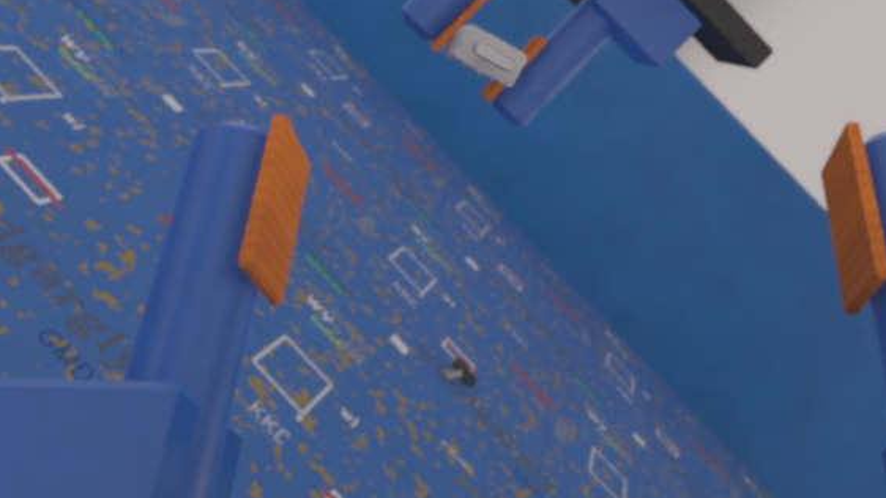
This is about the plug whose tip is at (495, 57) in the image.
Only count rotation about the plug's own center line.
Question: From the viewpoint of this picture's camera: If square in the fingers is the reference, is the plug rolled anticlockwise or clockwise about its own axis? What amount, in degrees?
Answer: anticlockwise, 15.4 degrees
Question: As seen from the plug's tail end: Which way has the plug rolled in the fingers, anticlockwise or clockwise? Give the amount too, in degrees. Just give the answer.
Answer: clockwise, 15.4 degrees
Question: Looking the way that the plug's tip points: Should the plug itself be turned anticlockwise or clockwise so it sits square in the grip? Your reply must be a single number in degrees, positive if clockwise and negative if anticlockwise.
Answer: -15.4
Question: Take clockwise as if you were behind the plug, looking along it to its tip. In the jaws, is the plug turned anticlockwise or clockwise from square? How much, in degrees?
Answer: clockwise, 15.4 degrees
